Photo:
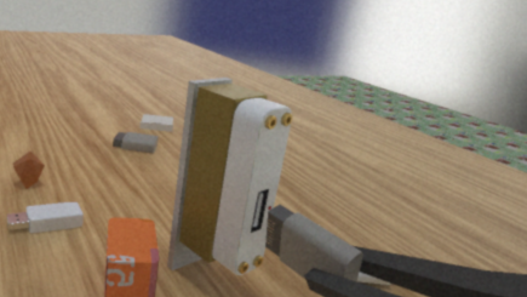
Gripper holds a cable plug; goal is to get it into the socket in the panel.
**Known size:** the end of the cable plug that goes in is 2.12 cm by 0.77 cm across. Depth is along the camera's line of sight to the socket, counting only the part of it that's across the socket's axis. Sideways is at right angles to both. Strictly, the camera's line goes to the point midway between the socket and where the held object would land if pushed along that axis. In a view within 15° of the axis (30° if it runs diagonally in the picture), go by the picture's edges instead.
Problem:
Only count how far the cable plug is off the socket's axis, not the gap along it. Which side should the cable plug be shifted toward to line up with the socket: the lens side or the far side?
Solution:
the far side

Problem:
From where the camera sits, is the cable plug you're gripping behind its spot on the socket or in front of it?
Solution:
In front

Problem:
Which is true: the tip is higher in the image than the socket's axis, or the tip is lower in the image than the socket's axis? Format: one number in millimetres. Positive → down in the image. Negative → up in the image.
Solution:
2.9

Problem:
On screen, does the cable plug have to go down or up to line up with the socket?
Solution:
Up

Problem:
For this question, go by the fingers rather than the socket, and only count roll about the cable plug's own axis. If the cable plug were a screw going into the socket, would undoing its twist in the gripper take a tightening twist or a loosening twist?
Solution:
It would take a loosening twist of 6 degrees.

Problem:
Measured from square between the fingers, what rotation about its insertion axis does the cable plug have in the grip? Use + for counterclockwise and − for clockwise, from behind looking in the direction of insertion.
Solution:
-6°

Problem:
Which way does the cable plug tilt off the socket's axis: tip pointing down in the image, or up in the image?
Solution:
Up

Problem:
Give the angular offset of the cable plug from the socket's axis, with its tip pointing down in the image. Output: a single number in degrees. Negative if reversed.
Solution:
-4

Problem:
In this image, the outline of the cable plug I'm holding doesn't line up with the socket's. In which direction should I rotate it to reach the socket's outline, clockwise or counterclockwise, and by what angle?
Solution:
Clockwise, 15°.

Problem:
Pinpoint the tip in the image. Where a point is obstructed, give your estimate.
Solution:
(272, 225)

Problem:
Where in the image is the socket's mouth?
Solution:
(259, 211)

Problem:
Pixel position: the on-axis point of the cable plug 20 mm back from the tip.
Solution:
(310, 252)

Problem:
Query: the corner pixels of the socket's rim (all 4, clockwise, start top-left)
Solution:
(257, 191), (269, 188), (261, 229), (250, 233)

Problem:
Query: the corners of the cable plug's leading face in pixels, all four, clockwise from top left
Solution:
(267, 211), (280, 203), (276, 239), (264, 247)

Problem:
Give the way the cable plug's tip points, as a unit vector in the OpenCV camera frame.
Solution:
[-0.57, -0.41, 0.71]

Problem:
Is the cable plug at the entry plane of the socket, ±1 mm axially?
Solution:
No

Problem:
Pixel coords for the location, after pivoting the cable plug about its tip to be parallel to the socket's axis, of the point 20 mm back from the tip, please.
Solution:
(312, 248)

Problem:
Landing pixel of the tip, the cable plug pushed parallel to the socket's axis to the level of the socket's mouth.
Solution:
(251, 213)
